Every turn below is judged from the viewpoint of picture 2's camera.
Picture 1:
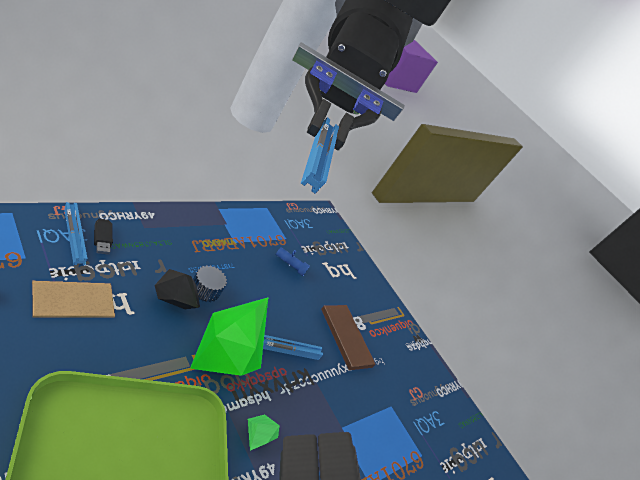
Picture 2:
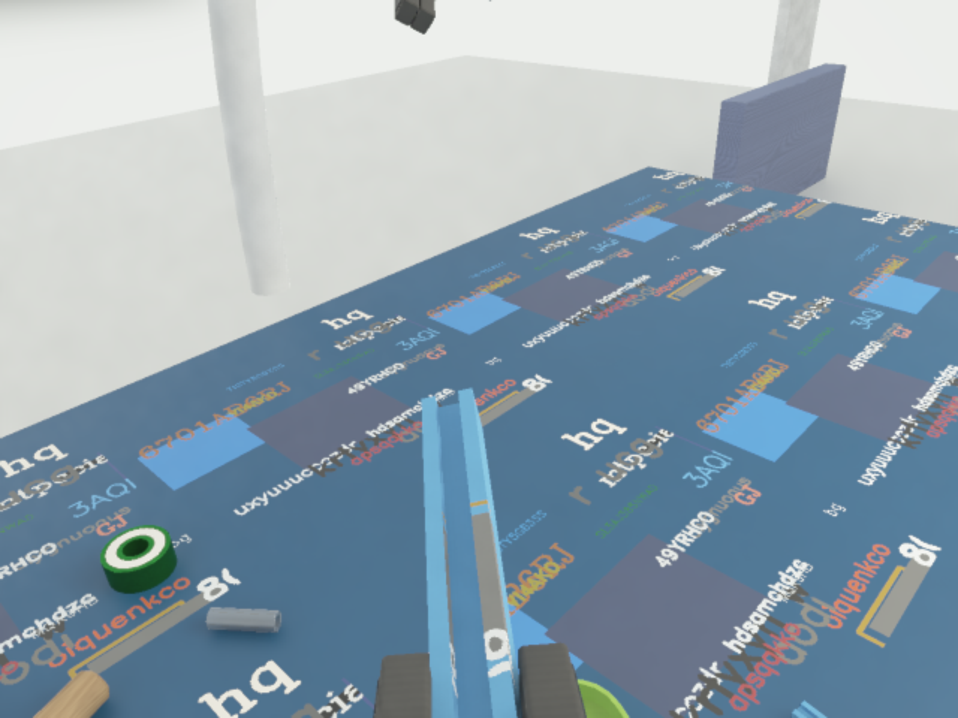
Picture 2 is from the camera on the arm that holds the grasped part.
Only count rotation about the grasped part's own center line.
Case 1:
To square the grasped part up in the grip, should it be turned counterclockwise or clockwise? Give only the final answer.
clockwise
